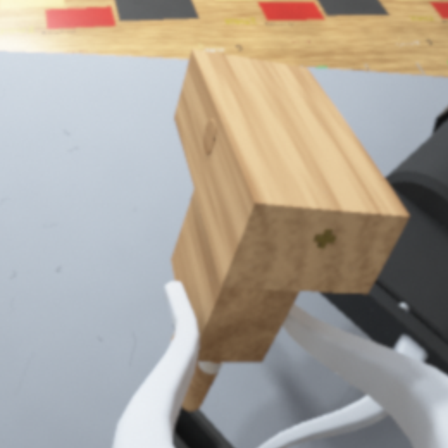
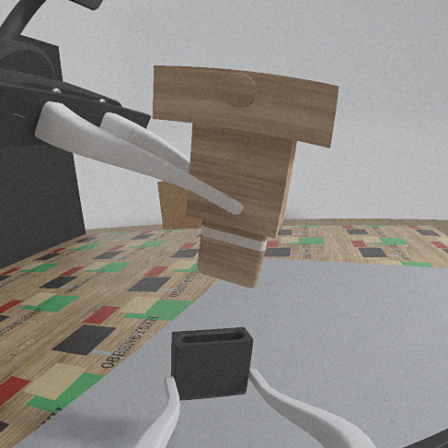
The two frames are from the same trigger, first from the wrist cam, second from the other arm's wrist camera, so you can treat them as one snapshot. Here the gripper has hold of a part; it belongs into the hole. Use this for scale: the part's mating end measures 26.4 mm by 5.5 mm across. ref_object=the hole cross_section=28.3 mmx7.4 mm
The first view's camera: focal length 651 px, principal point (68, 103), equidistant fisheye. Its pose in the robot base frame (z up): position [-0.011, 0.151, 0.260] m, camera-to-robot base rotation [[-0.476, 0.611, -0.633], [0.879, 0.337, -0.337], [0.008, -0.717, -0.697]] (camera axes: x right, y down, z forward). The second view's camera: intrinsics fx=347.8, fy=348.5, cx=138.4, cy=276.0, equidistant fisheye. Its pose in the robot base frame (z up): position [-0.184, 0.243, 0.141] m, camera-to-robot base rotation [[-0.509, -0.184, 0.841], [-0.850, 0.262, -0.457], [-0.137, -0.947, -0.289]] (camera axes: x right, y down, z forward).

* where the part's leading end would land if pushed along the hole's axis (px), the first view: (175, 413)

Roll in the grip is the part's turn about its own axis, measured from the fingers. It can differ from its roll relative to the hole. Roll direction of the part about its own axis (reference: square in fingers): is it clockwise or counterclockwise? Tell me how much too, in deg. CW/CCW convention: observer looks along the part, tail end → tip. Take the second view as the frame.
2.0° clockwise
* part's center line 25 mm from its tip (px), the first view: (212, 311)

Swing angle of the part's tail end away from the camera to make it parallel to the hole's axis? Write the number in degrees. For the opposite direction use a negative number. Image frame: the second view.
+13.5
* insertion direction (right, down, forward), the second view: [0.03, 0.95, 0.30]

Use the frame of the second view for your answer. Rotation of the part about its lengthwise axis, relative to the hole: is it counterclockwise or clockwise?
clockwise

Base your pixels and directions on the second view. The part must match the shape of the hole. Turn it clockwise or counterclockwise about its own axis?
counterclockwise
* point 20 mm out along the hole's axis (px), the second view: (214, 293)

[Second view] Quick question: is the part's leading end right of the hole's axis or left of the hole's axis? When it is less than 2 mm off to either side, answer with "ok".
right

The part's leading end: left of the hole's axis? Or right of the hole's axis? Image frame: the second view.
right

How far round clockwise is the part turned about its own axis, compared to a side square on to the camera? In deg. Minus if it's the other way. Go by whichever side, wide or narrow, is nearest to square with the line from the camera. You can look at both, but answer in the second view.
+12.9
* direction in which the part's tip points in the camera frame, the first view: [-0.16, 0.87, 0.48]
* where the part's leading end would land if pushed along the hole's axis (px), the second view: (222, 335)
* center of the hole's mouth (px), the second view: (212, 336)

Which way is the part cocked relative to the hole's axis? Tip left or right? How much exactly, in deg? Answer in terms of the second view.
5.9° left

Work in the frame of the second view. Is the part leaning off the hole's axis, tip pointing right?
no
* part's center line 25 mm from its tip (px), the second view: (235, 221)
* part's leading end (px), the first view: (184, 373)
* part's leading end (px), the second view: (226, 277)
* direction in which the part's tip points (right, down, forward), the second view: [-0.02, 0.85, 0.53]
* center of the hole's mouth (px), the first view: (185, 424)

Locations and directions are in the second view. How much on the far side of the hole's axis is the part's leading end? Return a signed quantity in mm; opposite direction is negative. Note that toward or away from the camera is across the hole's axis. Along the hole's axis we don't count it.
+1.2

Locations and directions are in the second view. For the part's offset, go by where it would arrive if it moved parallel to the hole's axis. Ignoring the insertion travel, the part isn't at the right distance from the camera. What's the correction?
Bring it closer to the camera.
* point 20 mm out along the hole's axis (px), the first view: (192, 396)

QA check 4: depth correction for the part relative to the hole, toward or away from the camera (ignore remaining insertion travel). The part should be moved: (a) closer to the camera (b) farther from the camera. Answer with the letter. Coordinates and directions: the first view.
a

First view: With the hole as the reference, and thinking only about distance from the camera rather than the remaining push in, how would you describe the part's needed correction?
Closer to the camera

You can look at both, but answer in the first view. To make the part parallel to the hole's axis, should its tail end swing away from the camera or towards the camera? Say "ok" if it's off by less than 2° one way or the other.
towards
